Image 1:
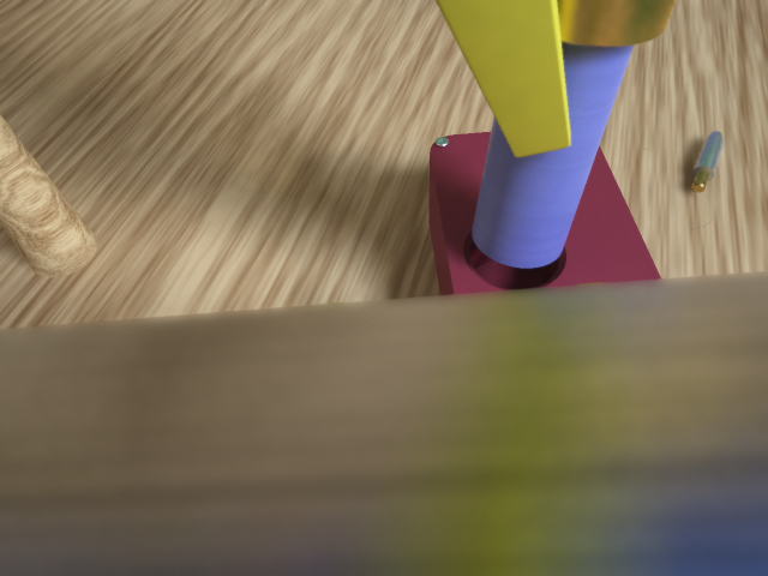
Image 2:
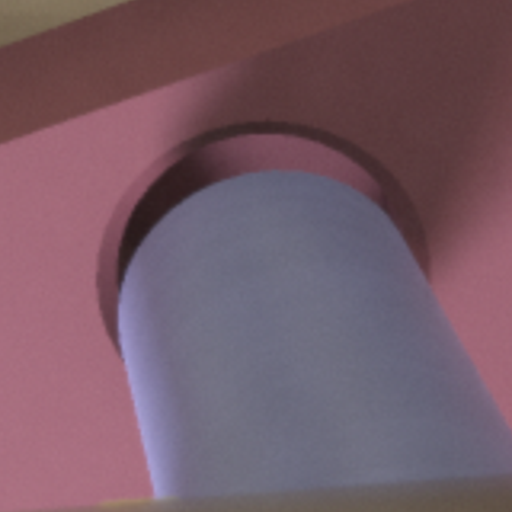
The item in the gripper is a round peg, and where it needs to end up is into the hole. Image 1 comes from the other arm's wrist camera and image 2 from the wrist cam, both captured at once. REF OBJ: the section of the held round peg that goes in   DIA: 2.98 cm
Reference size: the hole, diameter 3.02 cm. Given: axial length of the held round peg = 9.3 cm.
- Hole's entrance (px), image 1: [514, 251]
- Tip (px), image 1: [517, 236]
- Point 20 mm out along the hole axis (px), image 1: [522, 208]
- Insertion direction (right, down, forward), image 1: [0.05, 0.61, 0.79]
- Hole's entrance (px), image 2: [263, 282]
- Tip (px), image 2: [268, 310]
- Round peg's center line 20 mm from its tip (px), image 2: [308, 414]
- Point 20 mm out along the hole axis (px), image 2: [273, 369]
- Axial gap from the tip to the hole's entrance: 7 mm
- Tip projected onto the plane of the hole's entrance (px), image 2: [264, 282]
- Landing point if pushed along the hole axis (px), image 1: [514, 251]
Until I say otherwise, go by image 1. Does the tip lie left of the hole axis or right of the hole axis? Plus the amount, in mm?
0 mm
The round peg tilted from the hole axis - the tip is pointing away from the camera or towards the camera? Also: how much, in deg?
8° towards
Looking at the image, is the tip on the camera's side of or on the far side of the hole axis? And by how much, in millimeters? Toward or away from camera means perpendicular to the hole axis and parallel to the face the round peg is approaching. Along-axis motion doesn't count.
0 mm
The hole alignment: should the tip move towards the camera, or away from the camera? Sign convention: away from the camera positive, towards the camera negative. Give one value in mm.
0
